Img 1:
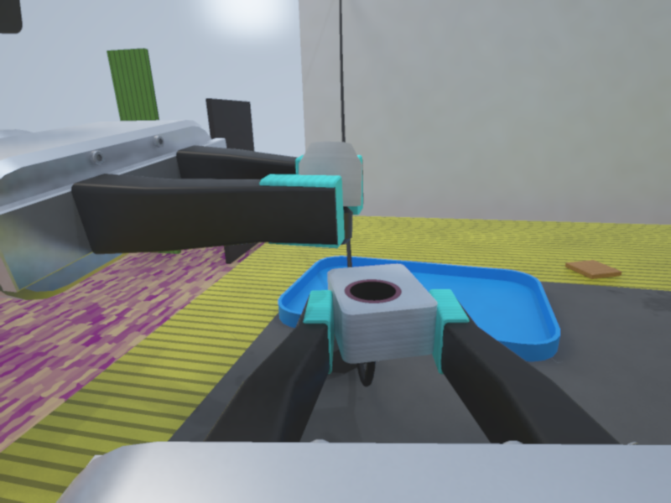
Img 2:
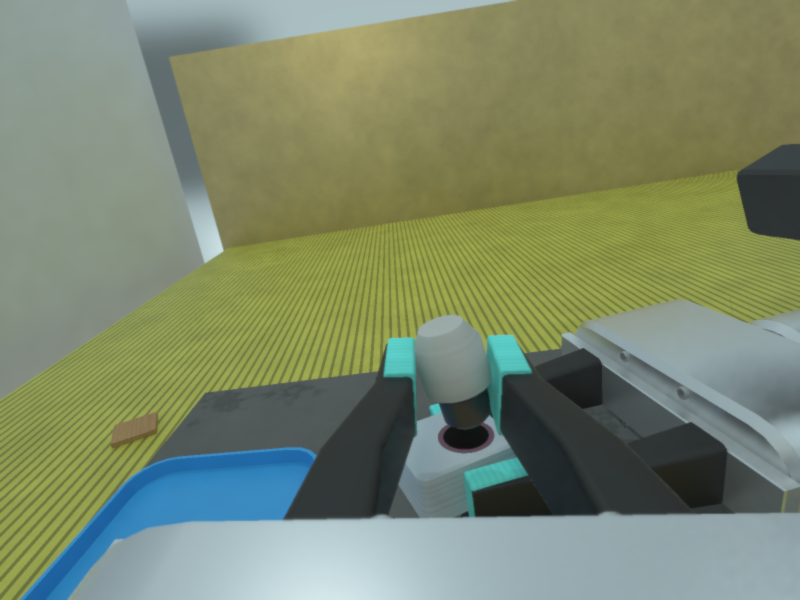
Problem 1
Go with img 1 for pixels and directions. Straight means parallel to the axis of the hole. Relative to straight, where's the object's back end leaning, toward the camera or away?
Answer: It's leaning away from the camera.

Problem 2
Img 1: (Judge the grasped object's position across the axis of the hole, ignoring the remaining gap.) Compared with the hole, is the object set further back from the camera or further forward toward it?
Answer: Further back

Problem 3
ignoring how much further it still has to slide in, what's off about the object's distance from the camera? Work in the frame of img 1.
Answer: it's too far

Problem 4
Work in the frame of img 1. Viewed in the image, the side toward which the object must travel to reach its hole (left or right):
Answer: Right

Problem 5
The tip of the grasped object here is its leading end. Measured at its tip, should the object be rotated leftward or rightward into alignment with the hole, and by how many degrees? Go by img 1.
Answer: Rightward, 2°

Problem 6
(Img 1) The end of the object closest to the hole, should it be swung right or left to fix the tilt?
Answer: It should be swung right.

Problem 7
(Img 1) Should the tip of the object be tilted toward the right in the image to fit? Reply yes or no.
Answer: yes
